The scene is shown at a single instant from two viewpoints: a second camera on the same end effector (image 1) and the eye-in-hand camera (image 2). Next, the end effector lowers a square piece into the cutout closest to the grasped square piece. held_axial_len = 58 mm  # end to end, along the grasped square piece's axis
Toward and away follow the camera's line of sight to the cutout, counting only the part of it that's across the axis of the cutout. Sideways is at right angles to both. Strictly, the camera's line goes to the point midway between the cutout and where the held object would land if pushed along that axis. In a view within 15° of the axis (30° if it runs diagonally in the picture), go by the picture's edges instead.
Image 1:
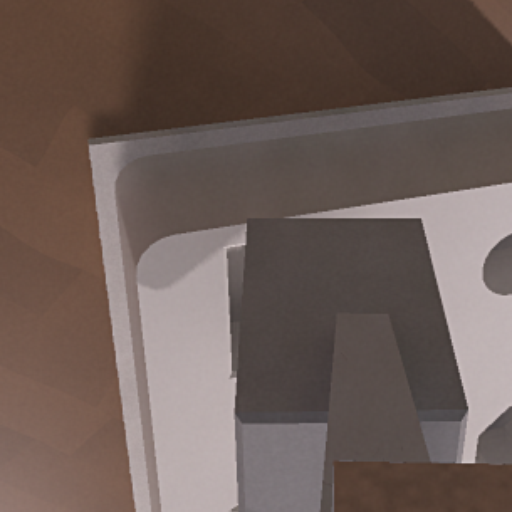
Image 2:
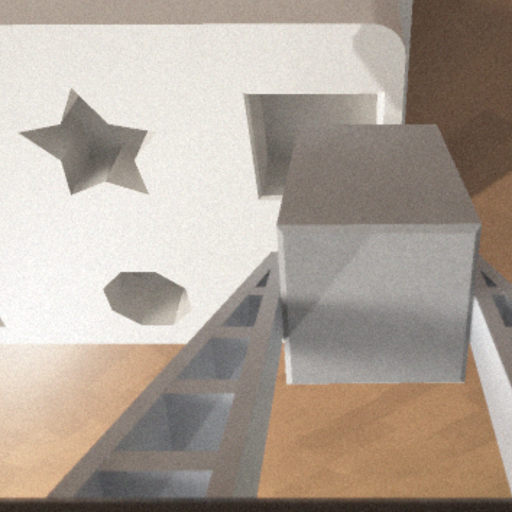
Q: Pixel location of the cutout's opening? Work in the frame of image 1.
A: [305, 301]
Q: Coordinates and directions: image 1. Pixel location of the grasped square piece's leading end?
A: [332, 286]
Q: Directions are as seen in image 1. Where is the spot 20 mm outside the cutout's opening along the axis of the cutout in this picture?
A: [332, 355]
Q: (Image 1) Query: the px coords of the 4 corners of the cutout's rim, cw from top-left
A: [227, 250], [380, 225], [373, 346], [233, 374]
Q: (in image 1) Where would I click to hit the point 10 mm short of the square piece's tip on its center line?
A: [334, 314]
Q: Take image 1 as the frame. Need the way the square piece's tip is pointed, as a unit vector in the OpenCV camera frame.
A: [-0.04, -0.51, 0.86]
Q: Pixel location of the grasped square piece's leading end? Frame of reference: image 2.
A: [366, 186]
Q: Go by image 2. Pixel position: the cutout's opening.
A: [316, 150]
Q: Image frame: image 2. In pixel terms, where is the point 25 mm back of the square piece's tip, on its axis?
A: [370, 229]
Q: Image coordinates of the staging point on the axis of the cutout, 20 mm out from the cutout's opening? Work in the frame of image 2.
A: [313, 195]
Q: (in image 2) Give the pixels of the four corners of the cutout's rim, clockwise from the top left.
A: [247, 95], [380, 95], [377, 197], [261, 197]
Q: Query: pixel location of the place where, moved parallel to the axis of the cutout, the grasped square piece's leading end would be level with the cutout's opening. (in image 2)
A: [366, 154]
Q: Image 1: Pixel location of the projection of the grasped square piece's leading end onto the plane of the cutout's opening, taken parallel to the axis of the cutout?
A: [312, 250]
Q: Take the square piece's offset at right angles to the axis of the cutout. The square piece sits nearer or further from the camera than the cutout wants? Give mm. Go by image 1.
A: Nearer, 12.3 mm.
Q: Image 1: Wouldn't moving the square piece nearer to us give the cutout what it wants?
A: No
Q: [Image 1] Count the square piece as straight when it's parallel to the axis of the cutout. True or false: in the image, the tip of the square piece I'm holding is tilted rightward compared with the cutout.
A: True
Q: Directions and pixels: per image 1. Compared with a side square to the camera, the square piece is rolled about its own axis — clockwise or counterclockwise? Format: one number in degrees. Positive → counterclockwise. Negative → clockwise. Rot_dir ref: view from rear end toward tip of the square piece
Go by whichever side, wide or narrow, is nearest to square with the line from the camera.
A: -5
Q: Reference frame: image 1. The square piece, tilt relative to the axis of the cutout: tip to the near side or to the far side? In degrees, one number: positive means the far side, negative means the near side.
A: 7
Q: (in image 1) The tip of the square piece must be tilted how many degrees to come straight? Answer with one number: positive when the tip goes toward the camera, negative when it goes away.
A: +7°
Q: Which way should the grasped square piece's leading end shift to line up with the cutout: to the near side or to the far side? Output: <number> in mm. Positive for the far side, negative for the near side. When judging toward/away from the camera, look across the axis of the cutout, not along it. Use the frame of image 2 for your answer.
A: -1.1
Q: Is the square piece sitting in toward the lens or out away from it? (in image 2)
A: out
